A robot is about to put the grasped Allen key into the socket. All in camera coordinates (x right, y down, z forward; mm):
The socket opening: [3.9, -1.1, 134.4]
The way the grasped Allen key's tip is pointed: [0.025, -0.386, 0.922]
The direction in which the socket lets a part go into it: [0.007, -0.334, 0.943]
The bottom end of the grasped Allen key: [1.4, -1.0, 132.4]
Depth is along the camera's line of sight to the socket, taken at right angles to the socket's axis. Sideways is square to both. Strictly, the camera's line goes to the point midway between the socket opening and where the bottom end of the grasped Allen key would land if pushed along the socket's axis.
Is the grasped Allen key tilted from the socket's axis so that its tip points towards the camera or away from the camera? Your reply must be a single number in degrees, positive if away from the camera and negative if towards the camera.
-3
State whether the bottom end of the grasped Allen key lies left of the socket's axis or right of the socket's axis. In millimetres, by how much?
Left, 2.4 mm
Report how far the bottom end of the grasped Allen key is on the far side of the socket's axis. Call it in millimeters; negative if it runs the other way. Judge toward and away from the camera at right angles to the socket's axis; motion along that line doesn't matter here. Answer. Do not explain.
-0.7
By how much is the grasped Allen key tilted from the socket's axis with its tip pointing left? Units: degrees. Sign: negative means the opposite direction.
-1
